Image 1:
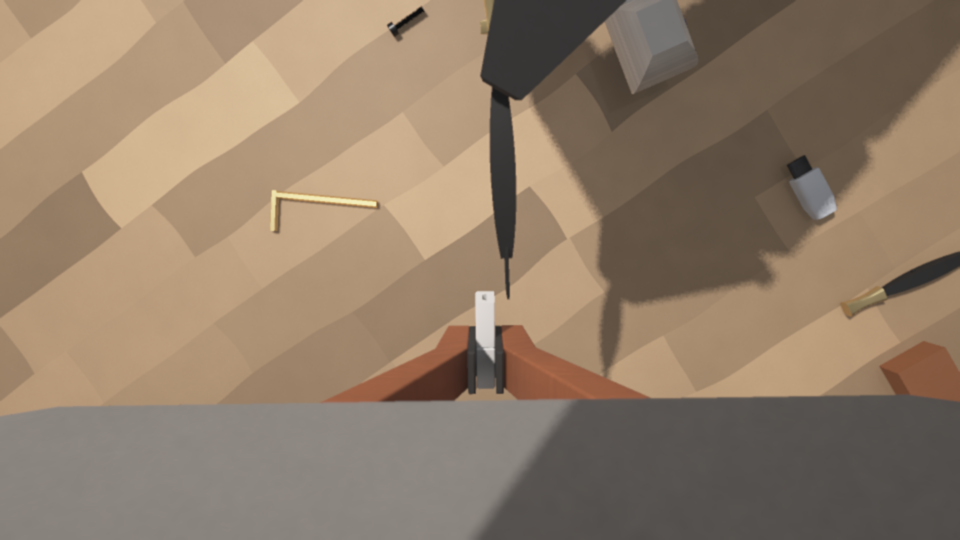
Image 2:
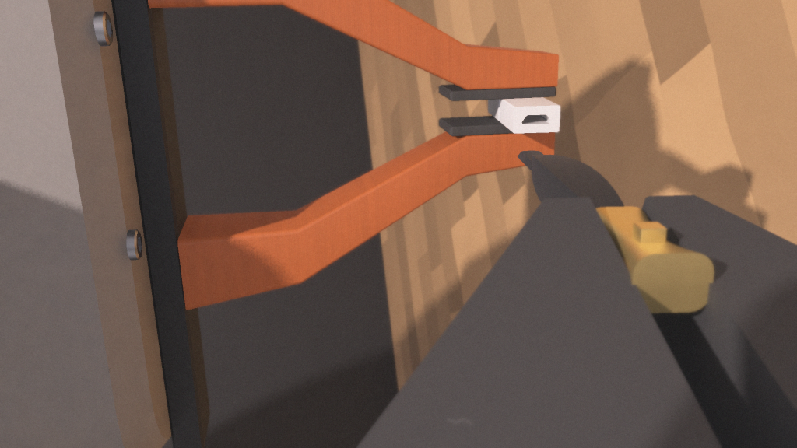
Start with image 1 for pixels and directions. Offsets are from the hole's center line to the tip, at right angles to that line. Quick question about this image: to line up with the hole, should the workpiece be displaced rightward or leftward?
It should be displaced leftward.
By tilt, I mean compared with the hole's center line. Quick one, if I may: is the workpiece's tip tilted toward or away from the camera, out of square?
Away
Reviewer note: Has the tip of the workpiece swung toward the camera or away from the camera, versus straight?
The tip has swung 3° away from the camera.
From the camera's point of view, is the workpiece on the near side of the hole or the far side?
The near side.
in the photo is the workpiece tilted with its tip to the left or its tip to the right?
right
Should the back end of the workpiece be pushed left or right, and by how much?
Right, 2°
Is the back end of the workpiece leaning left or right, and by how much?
Left, 2°
